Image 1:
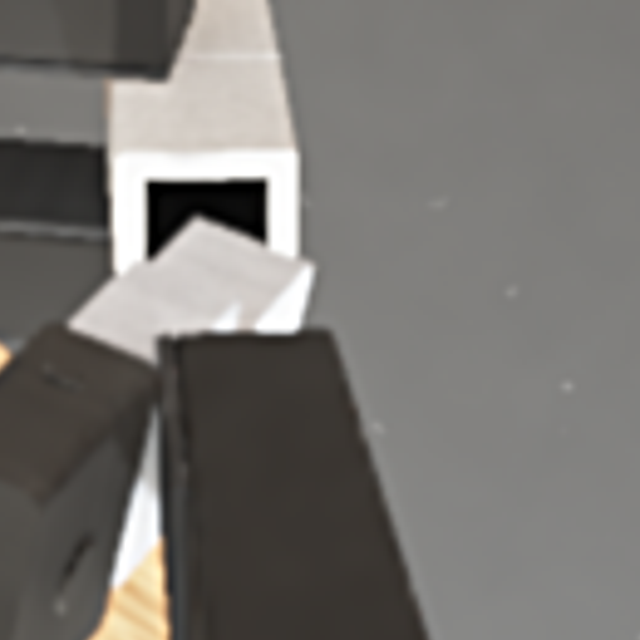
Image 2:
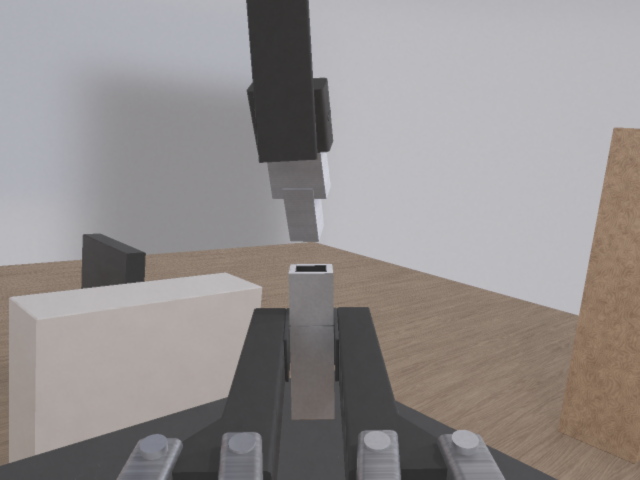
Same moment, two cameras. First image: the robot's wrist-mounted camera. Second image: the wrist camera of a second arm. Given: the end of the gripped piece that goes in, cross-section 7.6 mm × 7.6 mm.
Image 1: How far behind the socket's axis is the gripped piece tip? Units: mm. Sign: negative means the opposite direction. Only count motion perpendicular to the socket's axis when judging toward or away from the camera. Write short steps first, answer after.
Image 1: tip at (243, 292), socket at (206, 232)
Image 2: tip at (307, 233), socket at (311, 268)
Let g be the gap along the axis, d the offset away from image 1's camera, and s the offset to the right in image 1
s ≈ 1.7 mm
In image 1 it looks 3.8 mm out along the axis: 0.49 g + 0.87 d - 0.01 s = 3.8
In image 2 it looks 9.1 mm out along the axis: 0.98 g + 0.02 d + 0.22 s = 9.1
Solving: g = 8.9 mm, d = -0.6 mm
Answer: -0.6
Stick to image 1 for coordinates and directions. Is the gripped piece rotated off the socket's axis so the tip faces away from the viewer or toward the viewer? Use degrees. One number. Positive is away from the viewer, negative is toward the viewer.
+9
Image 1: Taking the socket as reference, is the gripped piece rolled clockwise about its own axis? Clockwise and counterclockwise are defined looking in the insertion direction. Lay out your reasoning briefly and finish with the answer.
Across its tip, its midline runs from (186, 270) to (300, 315)
Matched to the socket, that would run from (184, 281) to (302, 304)
So it's rolled about 12° clockwise
Answer: yes
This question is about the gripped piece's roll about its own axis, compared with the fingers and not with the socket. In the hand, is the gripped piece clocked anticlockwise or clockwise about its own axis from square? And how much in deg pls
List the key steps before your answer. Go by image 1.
Across its tip, its midline runs from (186, 270) to (300, 315)
Square in the fingers, that would run from (184, 282) to (302, 302)
So it's rolled about 13° clockwise
Answer: 13° clockwise
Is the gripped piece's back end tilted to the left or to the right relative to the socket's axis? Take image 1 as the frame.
left
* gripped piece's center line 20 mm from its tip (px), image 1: (110, 437)
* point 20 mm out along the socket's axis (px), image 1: (228, 405)
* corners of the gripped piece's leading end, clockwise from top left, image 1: (199, 216), (314, 261), (287, 368), (173, 322)
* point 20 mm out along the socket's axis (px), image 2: (309, 191)
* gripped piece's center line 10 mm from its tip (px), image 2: (303, 200)
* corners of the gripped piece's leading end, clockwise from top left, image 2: (296, 225), (324, 225), (319, 242), (290, 241)
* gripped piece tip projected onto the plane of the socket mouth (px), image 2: (308, 267)
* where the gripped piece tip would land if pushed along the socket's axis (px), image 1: (232, 220)
